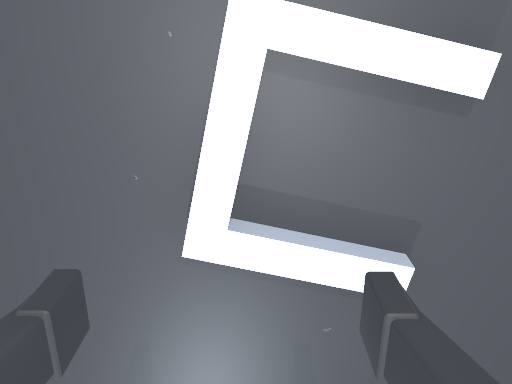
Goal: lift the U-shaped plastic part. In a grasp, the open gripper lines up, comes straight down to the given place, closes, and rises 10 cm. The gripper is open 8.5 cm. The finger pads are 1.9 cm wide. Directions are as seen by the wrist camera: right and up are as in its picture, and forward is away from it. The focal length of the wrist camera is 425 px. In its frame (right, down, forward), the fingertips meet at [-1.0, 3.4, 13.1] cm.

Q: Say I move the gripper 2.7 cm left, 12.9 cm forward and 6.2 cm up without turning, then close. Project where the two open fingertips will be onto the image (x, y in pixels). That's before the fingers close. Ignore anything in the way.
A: [125, 145] and [264, 146]

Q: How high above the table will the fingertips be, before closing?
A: 1.6 cm

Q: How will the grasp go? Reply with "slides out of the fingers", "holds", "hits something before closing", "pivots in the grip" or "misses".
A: holds

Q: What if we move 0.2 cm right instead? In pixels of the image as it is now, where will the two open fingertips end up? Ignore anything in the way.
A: [94, 300] and [369, 302]

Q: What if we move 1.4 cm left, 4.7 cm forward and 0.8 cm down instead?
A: [98, 291] and [300, 293]

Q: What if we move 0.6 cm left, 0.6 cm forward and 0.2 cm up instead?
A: [73, 288] and [337, 290]

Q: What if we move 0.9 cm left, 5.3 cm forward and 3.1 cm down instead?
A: [113, 339] and [309, 341]

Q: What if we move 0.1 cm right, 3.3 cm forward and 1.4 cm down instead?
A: [122, 314] and [342, 315]

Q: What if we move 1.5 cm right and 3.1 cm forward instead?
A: [156, 279] and [380, 281]

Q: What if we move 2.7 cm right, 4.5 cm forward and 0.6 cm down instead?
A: [195, 287] and [400, 289]

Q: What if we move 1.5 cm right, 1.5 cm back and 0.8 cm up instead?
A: [118, 283] and [430, 285]
